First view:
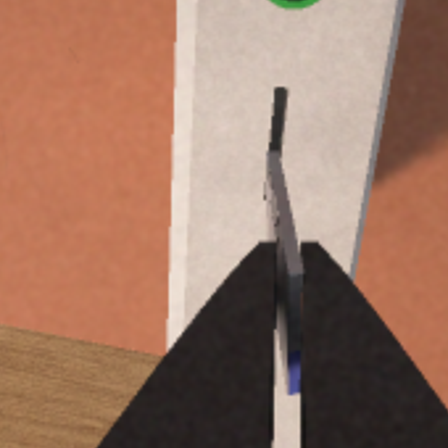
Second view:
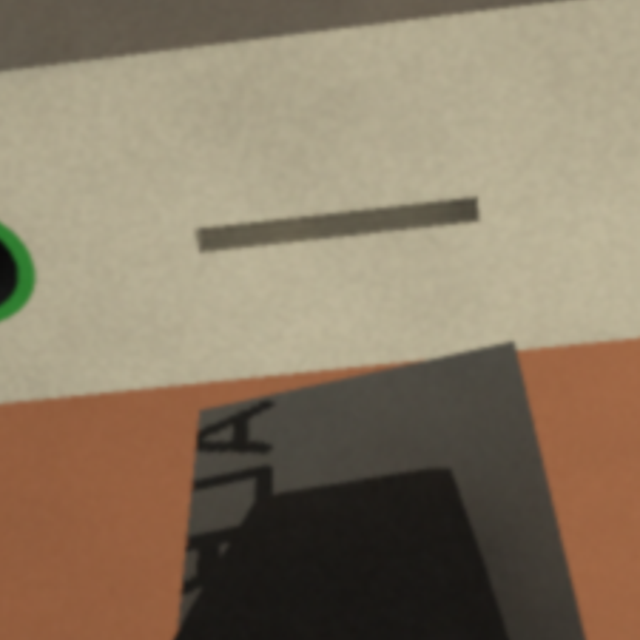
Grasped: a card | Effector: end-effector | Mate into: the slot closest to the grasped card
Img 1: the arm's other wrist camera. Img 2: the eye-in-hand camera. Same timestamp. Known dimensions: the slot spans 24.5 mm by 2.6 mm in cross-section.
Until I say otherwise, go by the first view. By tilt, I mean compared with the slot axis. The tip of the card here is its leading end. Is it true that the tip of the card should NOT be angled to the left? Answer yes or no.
yes
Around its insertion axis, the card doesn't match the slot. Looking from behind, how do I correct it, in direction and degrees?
Clockwise by 5°
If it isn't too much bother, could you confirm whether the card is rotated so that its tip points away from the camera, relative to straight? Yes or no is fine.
No
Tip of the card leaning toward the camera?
Yes
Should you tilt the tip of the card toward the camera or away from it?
away
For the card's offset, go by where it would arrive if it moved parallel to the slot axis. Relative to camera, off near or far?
Far
